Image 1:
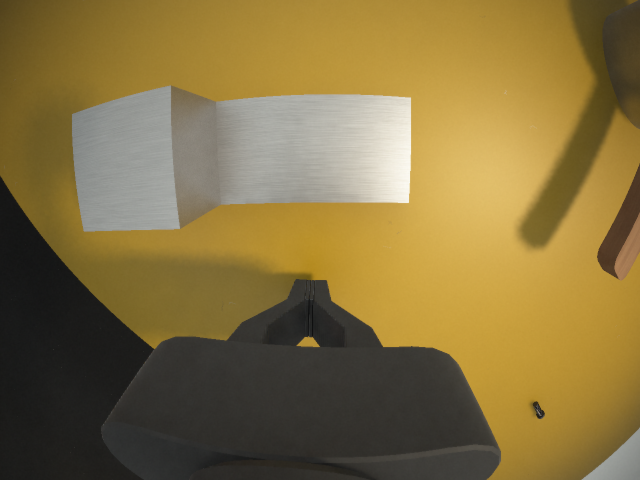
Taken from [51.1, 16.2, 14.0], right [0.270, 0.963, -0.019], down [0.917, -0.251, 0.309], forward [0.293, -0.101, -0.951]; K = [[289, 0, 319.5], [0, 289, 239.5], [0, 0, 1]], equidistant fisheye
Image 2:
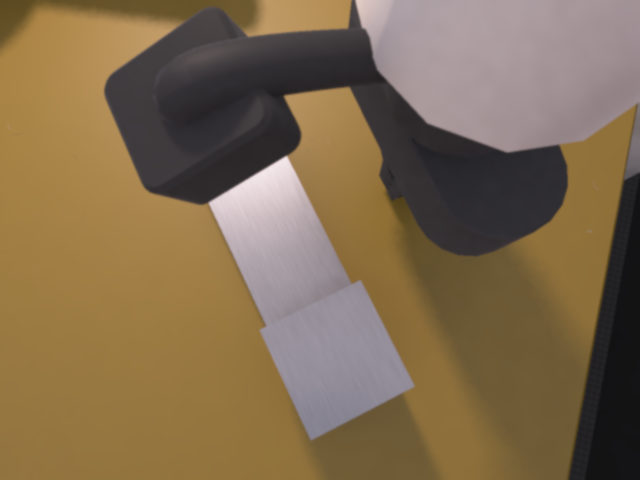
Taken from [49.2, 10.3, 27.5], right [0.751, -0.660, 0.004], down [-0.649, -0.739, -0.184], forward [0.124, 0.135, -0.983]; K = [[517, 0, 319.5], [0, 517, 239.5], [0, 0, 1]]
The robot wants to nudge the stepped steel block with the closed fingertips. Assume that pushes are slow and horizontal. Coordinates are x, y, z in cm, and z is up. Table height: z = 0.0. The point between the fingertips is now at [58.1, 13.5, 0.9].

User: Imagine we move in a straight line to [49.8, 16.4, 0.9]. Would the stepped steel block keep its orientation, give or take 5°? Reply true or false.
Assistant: false

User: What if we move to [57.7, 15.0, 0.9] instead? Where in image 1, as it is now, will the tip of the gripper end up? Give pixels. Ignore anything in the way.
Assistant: [338, 285]

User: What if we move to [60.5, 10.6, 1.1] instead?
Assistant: [274, 345]

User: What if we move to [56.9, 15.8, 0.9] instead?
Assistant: [350, 268]
